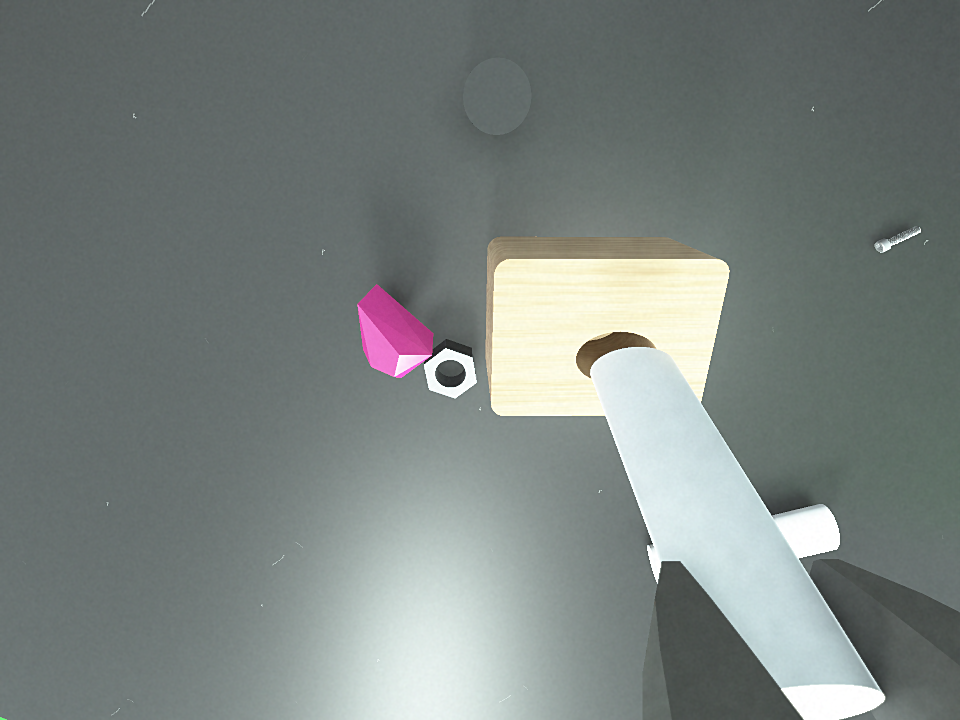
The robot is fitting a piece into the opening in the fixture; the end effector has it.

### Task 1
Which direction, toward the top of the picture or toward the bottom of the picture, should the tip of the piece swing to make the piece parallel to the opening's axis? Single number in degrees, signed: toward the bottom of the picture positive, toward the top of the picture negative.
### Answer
12

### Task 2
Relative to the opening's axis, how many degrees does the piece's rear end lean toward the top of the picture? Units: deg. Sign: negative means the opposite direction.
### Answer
-12

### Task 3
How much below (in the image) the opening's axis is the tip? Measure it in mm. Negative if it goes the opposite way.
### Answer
-4

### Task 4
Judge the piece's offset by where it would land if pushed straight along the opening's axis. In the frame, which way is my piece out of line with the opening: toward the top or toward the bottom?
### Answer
top

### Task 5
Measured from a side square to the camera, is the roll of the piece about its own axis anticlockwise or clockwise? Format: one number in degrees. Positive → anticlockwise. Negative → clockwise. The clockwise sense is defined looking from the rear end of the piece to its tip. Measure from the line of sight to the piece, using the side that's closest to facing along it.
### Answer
-31

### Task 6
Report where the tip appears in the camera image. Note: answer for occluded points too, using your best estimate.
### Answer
[632, 369]

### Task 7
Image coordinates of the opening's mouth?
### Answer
[616, 357]

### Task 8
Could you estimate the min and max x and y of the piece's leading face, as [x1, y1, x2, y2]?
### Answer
[590, 347, 675, 391]

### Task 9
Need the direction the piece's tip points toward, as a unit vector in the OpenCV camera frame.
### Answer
[-0.03, -0.58, 0.81]

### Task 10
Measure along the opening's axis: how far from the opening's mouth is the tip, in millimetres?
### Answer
21 mm

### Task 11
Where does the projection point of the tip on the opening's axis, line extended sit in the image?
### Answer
[632, 379]

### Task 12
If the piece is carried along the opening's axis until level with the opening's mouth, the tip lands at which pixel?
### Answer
[616, 349]
